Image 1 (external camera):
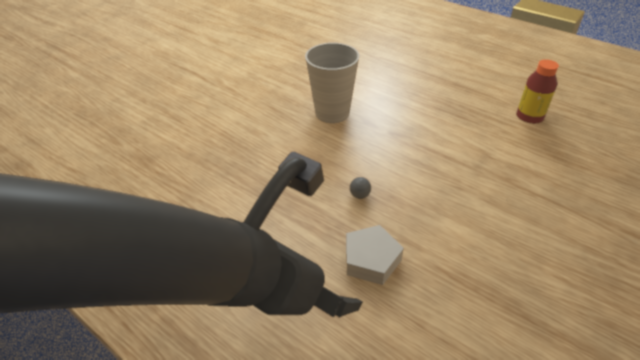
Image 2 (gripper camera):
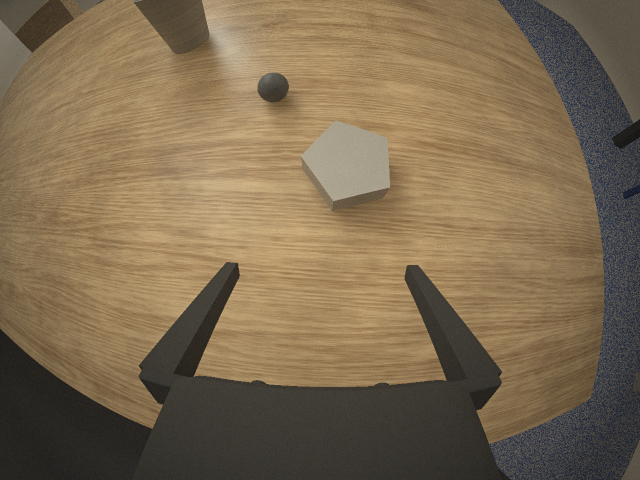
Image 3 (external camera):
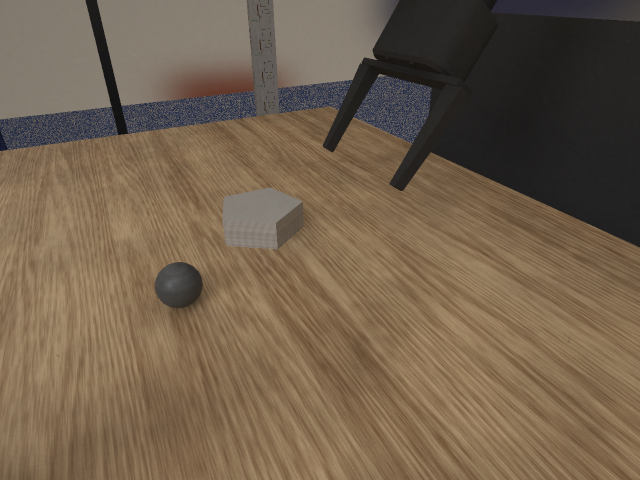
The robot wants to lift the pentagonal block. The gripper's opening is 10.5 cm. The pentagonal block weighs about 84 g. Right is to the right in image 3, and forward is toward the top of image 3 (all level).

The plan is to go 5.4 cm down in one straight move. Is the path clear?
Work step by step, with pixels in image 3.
Path of the gripper's tip: (357, 166) to (356, 219)
Height above the table: 5.0 cm to -0.4 cm
After 4.9 cm, a finger hits the table at (332, 196).
Answer: No.
